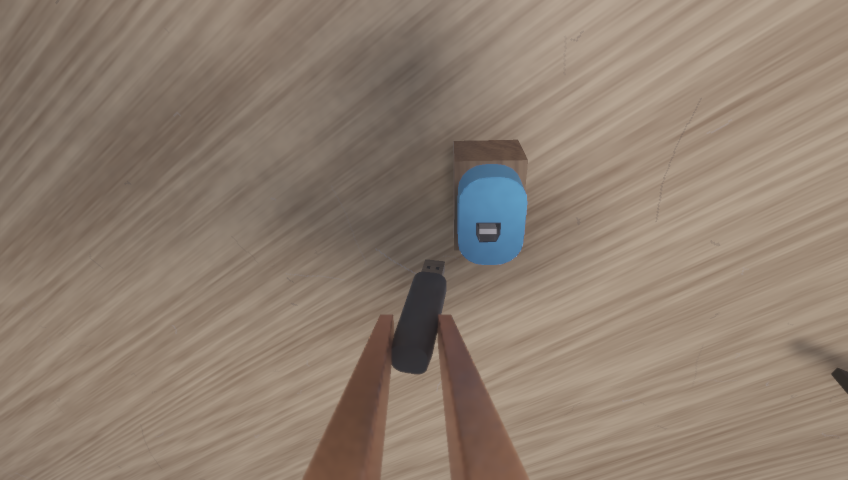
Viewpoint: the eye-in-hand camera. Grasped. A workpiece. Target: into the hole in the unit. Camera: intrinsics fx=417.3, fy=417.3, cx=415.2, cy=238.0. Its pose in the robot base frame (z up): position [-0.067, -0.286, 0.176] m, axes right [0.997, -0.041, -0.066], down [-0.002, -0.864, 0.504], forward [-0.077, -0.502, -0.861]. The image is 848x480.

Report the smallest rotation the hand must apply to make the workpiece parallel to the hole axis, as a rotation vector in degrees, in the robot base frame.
[0, 7, 0]

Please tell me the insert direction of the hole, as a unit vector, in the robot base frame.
[0.00, 0.00, -1.00]
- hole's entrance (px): (488,232)

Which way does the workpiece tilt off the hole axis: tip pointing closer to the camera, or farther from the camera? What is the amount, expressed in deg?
0.8° farther

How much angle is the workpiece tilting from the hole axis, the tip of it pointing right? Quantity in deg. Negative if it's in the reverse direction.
7.4

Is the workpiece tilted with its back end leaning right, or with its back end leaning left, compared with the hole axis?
left

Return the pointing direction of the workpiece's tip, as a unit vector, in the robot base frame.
[0.13, -0.01, -0.99]

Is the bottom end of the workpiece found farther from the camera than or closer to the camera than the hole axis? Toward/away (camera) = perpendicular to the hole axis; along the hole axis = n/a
farther

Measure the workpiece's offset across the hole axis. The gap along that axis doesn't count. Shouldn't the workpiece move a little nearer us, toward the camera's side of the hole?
Yes
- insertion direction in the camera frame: [0.07, -0.50, 0.86]
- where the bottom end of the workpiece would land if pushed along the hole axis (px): (435,266)

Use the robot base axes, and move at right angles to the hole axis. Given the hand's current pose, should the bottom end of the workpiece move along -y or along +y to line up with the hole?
+y

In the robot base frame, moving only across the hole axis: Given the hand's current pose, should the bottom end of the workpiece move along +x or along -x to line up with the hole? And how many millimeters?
20.6 mm +x
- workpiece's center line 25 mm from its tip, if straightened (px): (433,307)
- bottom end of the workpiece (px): (435,267)
